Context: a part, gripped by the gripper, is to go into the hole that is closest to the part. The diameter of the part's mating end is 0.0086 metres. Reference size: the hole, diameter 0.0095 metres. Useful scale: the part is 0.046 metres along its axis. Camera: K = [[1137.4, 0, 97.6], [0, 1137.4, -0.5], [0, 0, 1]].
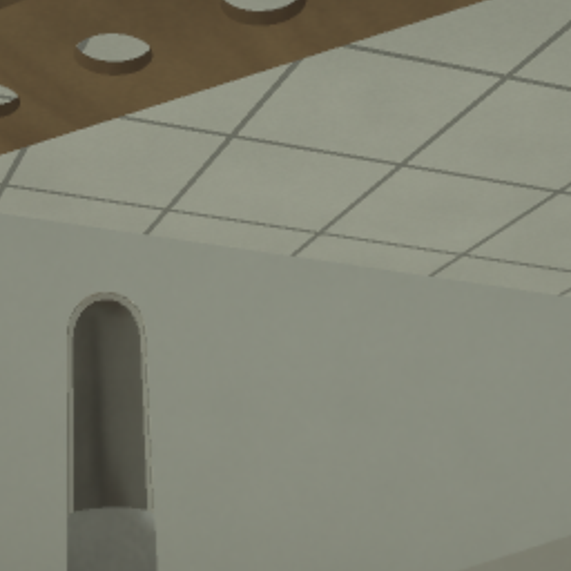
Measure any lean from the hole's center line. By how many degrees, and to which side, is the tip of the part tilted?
3° to the left
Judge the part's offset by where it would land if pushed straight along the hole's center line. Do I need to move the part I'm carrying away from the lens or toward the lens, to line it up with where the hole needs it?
I need to move it toward the lens.
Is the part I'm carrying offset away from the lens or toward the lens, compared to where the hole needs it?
It's offset away from the lens.
